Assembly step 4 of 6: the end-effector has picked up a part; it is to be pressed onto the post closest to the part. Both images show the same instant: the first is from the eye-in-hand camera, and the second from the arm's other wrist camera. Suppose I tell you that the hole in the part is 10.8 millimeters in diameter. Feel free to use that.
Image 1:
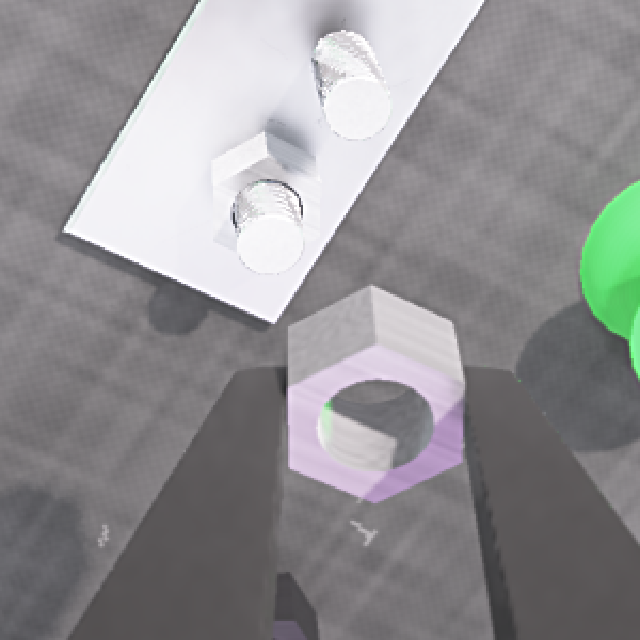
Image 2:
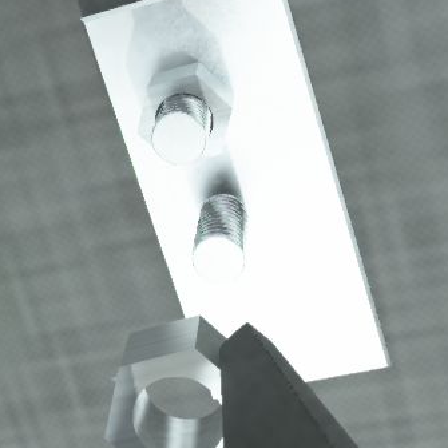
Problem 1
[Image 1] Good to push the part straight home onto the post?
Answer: Not yet. Tilt the part's back end 6° right and 2° toward the camera, pivoting on its leading end. Shift the part 6.5 mm right and 5.0 mm toward the camera. Then guide it straight on.
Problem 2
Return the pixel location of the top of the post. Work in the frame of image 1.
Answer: (358, 109)
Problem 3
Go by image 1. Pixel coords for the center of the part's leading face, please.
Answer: (370, 360)
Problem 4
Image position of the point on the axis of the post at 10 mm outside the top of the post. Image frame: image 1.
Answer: (369, 142)
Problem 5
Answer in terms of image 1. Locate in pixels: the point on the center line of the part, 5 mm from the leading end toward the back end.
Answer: (373, 398)
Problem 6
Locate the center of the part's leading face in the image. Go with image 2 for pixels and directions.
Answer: (185, 380)
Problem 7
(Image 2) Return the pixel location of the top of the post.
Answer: (218, 260)
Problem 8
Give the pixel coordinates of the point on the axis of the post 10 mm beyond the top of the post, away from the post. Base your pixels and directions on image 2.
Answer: (214, 291)
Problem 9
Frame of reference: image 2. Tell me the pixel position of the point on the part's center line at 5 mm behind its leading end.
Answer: (181, 402)
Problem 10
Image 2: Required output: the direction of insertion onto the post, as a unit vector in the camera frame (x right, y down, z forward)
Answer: [0.13, -0.26, 0.96]
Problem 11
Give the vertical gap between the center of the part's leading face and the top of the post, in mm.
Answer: 44.2 mm
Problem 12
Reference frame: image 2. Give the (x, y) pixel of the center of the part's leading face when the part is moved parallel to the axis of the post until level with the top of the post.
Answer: (210, 219)
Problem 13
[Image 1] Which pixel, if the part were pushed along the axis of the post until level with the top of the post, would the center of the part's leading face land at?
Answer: (322, 153)
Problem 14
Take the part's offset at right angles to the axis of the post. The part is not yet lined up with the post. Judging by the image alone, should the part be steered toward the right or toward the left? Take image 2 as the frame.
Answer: Toward the right
